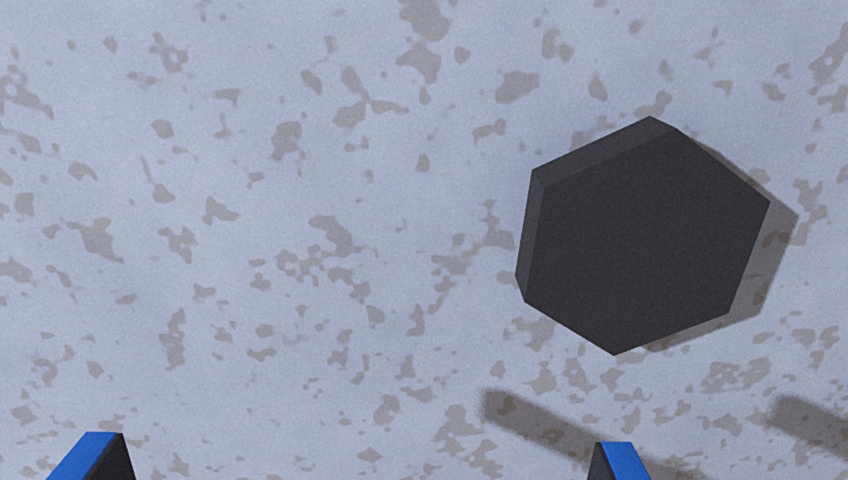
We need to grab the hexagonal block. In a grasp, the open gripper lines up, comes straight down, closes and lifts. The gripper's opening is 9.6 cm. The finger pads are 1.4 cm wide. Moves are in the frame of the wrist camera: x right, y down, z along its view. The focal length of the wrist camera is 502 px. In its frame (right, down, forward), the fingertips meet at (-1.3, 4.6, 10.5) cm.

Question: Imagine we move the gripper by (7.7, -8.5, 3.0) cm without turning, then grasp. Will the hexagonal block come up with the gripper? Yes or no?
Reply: No

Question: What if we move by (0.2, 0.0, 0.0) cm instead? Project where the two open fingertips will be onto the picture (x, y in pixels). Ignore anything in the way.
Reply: (139, 456) and (597, 465)

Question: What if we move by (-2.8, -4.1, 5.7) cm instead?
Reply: (147, 252) and (445, 259)

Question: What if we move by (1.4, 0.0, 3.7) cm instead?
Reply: (258, 399) and (596, 406)

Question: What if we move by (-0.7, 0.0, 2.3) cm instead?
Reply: (157, 417) and (532, 424)

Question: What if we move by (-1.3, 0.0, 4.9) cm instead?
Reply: (181, 387) and (494, 393)

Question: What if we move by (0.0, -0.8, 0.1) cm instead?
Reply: (133, 417) and (588, 426)
